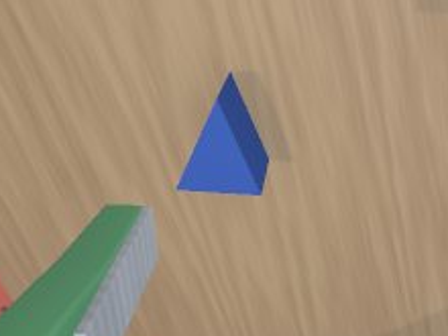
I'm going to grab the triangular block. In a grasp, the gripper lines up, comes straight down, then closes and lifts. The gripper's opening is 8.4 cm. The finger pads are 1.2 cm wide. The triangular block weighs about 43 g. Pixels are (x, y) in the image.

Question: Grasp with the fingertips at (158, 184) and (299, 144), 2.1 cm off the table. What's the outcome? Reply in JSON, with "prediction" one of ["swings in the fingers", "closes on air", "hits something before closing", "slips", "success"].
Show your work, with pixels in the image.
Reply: Way in: clear.
The fingers overlap it by 1.8 cm from their tips.
Width at the pads: 4.1 cm
Once gripped, the pads press on it head-on.
Weight: about 43 g
Center of mass: (224, 145), 1.3 cm horizontally from the middle of where it's gripped
The pads can hold that.
Answer: {"prediction": "success"}
